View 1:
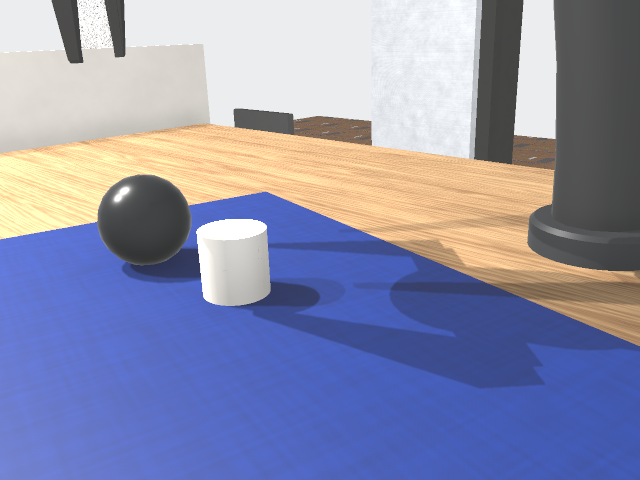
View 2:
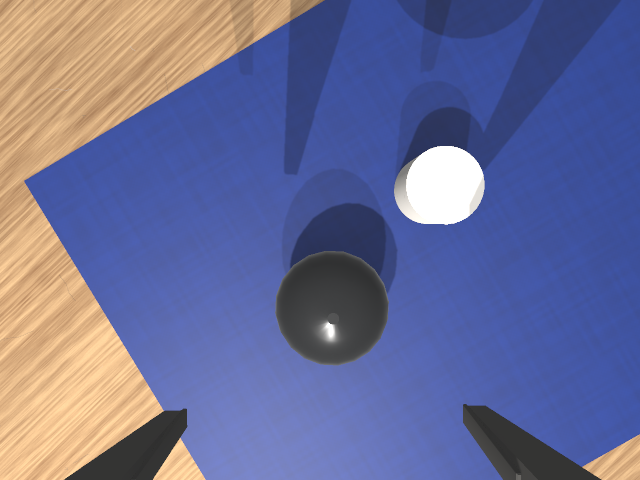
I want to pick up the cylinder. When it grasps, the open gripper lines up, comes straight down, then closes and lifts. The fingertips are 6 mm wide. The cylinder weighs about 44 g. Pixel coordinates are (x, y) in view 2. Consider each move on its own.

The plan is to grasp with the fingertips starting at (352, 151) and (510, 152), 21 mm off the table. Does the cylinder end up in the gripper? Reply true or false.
false

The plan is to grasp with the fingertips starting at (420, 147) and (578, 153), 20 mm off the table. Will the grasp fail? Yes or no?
Yes

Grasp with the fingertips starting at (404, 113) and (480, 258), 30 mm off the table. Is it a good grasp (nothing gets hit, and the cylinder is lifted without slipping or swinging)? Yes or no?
Yes

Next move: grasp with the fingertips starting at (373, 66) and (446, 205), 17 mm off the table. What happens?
A finger hits the cylinder on the way in.

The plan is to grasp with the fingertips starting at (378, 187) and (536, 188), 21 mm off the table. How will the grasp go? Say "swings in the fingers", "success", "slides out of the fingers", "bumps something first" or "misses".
success

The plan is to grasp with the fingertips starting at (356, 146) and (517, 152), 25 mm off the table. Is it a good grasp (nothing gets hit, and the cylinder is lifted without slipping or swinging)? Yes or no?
No

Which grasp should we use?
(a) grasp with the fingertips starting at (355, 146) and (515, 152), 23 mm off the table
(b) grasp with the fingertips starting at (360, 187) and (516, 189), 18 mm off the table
(b)

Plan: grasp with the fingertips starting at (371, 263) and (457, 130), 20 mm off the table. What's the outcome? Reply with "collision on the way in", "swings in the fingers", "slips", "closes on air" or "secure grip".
collision on the way in

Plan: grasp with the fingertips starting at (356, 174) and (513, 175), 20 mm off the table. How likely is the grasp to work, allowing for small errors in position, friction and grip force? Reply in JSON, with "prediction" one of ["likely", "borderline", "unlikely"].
{"prediction": "likely"}
